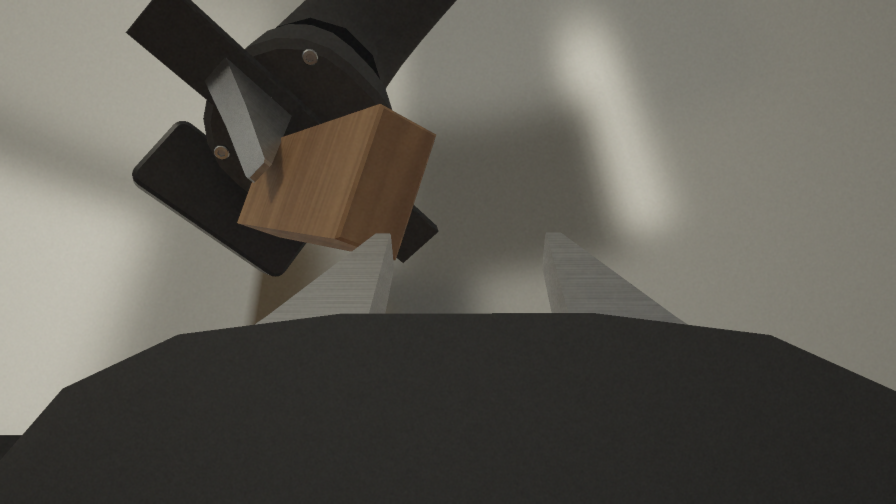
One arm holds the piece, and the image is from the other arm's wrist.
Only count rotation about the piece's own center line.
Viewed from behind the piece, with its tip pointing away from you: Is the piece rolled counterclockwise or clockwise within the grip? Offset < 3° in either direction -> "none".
Clockwise
